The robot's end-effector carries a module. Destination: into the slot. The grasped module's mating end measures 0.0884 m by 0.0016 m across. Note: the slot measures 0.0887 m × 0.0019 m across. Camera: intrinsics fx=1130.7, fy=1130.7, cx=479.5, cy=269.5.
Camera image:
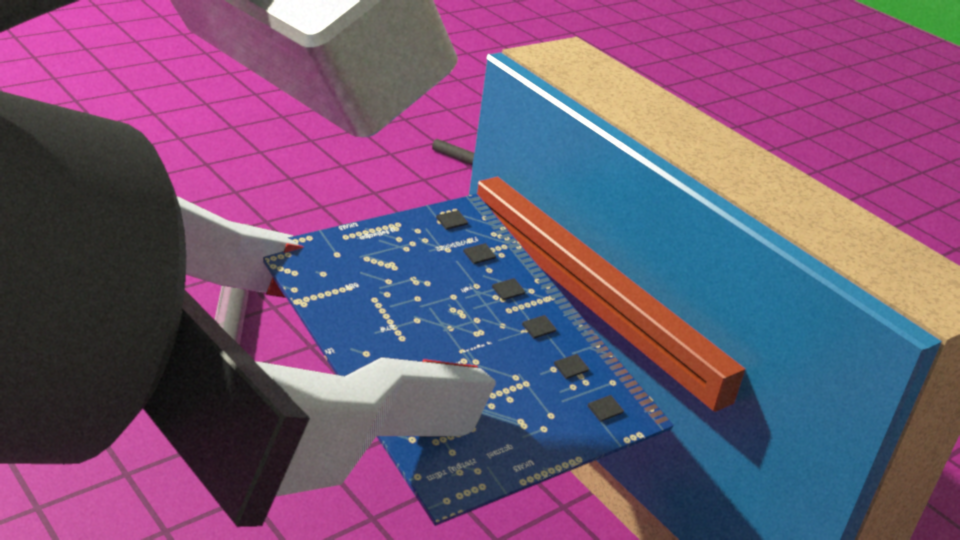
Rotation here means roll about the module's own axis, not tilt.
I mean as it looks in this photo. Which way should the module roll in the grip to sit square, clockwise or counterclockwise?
Counterclockwise
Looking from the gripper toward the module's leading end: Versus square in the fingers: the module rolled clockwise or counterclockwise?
Clockwise
